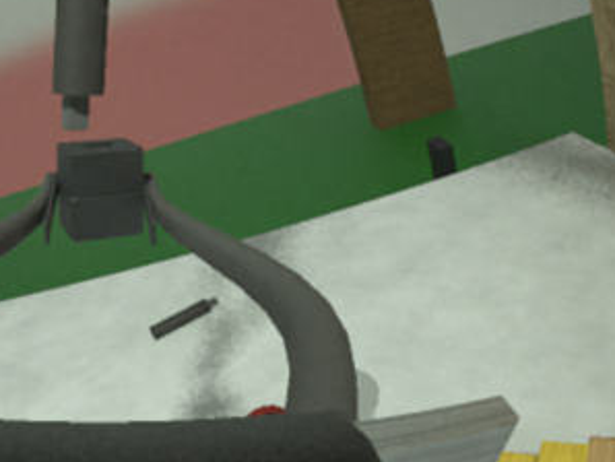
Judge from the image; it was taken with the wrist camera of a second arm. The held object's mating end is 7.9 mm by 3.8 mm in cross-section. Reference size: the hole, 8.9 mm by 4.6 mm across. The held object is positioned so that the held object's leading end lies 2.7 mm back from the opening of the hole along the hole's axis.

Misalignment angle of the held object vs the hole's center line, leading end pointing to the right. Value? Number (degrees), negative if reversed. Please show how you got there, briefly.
Leading end at (76, 129)
30 mm back along its center line: (81, 22)
If it were straight, that would be at (73, 22)
The difference has a component of 7.7 px to the right
At about 3.64 px/mm, that's 7.7 / 3.64 = 2.1 mm
Its rear end leans asin(2.1 / 30) = 4° that way, so its leading end points to the left
Answer: -4
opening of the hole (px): (98, 145)
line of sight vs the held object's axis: 81°
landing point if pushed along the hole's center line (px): (76, 139)
